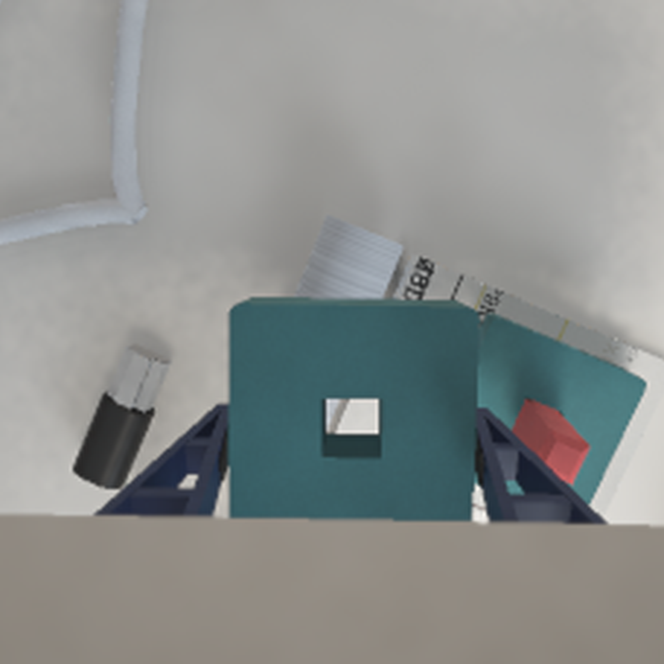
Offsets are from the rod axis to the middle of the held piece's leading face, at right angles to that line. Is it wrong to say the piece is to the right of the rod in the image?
Yes

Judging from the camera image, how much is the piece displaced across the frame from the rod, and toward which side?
42.5 mm toward the left

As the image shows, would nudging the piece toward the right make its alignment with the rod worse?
No

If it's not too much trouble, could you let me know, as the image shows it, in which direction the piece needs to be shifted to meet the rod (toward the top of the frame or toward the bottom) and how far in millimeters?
Toward the bottom of the frame, 13.6 mm

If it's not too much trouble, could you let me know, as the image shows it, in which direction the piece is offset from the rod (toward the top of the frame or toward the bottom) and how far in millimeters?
Toward the top of the frame, 13.6 mm

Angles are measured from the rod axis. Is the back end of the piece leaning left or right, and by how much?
Right, 4°

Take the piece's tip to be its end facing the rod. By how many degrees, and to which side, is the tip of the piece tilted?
4° to the left

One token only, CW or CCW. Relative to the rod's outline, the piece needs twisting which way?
CW

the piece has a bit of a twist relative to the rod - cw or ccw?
ccw

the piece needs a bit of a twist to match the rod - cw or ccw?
cw
